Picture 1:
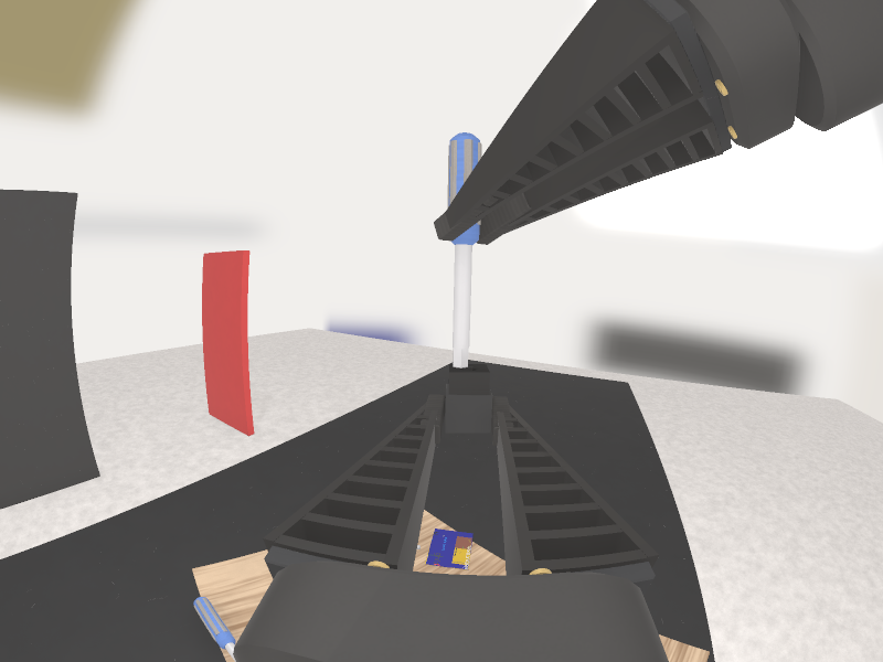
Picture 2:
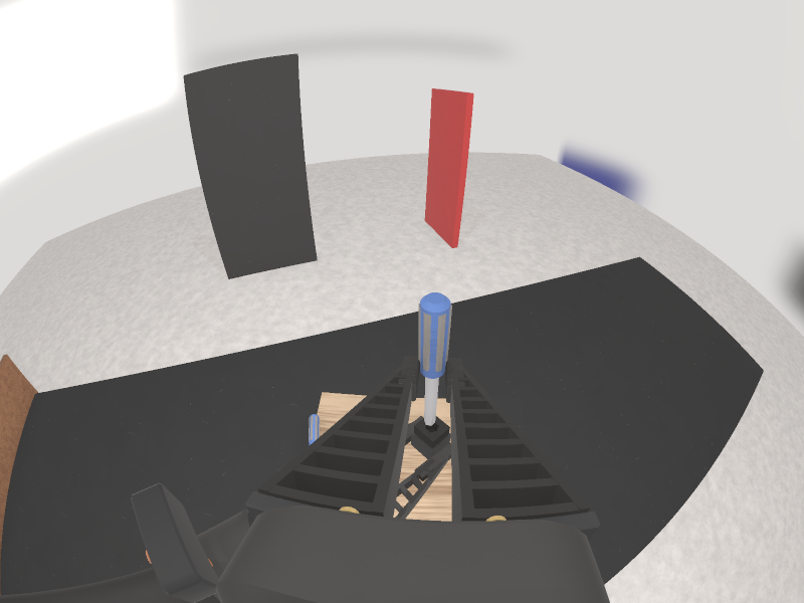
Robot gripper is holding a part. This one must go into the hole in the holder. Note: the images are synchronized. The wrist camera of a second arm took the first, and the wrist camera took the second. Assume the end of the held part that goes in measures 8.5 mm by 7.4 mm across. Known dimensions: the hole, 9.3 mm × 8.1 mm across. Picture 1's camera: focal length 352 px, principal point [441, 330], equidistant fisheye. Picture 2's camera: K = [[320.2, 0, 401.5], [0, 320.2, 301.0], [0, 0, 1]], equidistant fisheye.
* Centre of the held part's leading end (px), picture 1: [460, 366]
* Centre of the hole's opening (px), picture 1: [468, 368]
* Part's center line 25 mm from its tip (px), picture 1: [461, 317]
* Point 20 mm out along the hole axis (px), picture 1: [469, 328]
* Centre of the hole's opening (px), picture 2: [432, 426]
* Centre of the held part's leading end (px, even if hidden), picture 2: [429, 421]
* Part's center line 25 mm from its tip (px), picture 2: [430, 403]
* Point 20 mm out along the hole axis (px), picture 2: [434, 411]
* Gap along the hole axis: 0.5 mm
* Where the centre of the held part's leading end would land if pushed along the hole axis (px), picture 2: [429, 421]
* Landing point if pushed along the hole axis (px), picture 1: [460, 367]

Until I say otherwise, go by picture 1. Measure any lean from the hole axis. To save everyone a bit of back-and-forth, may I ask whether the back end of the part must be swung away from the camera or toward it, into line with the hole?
Away

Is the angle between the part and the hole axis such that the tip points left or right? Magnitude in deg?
1° left

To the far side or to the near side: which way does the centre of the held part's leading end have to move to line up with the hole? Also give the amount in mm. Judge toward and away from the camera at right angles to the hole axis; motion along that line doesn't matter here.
1.3 mm to the near side

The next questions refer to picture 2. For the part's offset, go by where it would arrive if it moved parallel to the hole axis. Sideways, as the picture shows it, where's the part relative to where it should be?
Too far left

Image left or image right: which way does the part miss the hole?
Image left
